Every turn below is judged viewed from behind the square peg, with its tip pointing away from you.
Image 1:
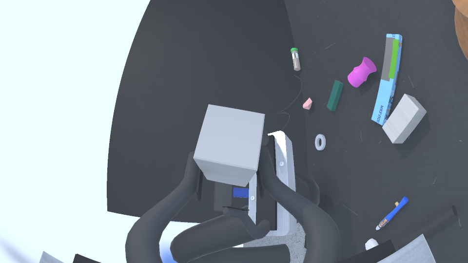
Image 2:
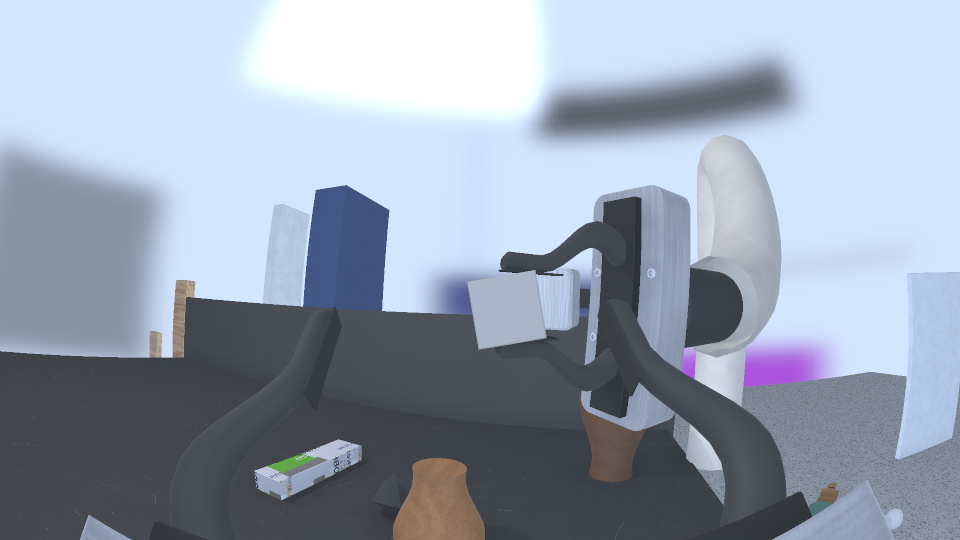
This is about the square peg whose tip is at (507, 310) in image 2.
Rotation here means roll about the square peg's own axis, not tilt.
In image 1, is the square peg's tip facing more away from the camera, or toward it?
Away

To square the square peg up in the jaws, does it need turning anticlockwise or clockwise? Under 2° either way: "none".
Anticlockwise

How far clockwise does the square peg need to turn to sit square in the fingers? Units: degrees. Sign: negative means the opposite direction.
-13
